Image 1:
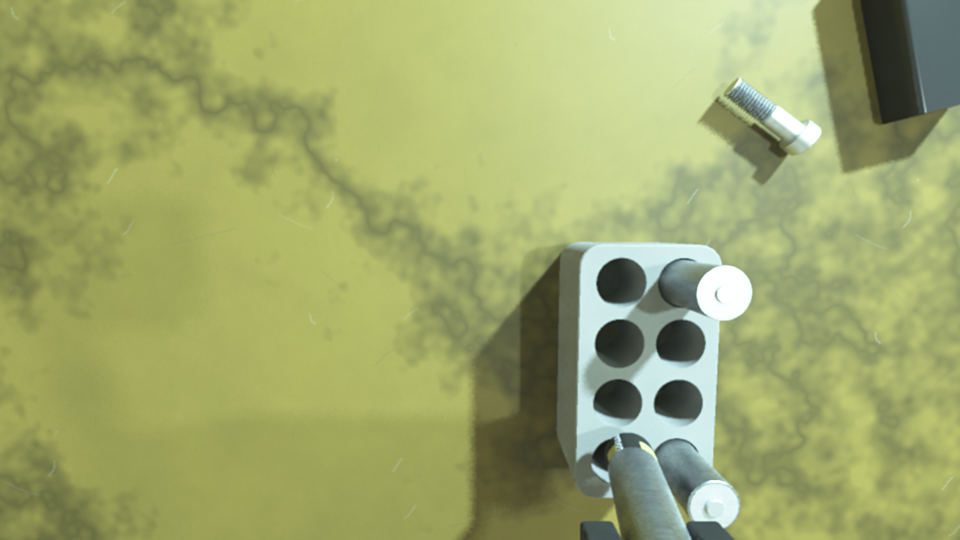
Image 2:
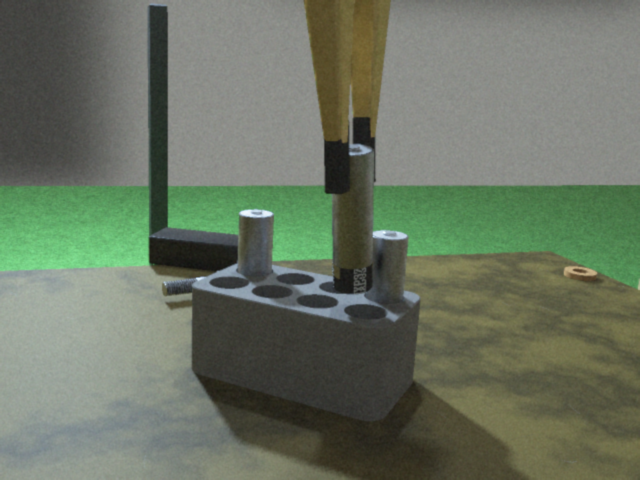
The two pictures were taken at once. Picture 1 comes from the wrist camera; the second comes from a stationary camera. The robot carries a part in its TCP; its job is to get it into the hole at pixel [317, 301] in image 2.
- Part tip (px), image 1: [628, 454]
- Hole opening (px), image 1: [617, 403]
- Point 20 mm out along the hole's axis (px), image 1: [634, 423]
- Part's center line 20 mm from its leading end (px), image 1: [637, 482]
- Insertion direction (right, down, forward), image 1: [0.00, -0.08, 1.00]
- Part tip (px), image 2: [352, 286]
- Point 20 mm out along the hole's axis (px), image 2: [319, 260]
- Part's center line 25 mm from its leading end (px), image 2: [352, 236]
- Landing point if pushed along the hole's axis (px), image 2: [351, 307]
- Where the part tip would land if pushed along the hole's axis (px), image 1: [620, 442]
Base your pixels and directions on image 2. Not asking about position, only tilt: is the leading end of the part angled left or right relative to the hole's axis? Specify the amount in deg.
4° right
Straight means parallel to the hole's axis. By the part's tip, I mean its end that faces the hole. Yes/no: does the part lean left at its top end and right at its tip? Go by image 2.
yes
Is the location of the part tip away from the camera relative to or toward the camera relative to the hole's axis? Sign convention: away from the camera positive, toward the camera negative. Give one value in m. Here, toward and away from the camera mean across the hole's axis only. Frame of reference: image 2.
-0.0050
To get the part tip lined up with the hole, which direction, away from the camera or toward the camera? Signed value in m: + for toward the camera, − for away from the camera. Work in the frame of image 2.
-0.0050
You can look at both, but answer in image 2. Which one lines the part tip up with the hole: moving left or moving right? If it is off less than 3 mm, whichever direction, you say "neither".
Left
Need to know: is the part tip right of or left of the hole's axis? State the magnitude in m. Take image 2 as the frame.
0.0159 m right
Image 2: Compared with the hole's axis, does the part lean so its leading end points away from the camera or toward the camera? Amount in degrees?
9° away
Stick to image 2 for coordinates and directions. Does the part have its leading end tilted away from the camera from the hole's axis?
Yes
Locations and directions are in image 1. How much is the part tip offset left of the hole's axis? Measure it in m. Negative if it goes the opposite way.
-0.0016
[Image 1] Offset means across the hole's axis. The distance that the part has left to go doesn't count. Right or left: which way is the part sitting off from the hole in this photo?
right
